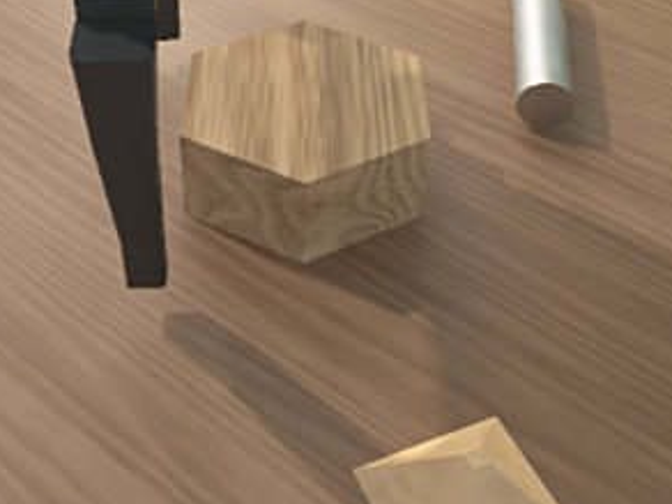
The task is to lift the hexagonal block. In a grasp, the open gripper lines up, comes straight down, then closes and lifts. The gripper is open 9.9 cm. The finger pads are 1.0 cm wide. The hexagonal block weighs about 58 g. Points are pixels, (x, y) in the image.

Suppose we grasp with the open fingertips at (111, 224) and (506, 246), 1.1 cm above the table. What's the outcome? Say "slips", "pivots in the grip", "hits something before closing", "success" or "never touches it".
slips
